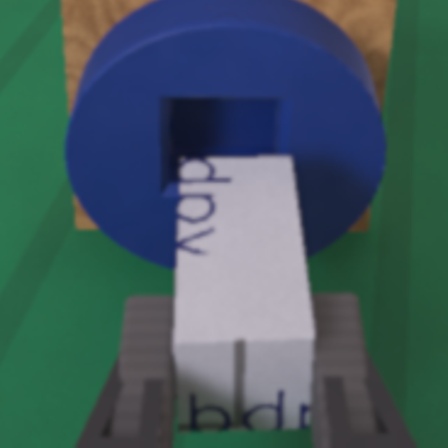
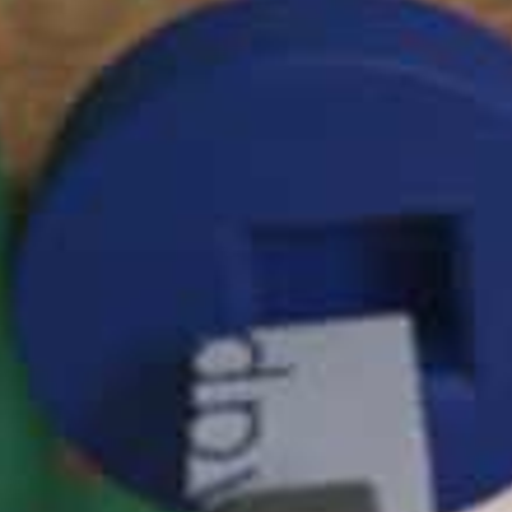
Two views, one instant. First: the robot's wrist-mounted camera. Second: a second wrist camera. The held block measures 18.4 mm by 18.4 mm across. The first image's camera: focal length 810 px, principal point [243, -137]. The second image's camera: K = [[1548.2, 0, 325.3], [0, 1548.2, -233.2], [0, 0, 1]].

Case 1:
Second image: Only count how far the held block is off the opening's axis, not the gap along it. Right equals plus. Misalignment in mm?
-3.6 mm

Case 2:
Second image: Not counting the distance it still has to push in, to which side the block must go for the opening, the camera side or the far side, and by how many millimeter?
To the camera side, 2.4 mm.

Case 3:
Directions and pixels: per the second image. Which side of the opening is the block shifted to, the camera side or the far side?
The far side, 2.4 mm.

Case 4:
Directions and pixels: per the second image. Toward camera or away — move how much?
2.4 mm toward the camera.
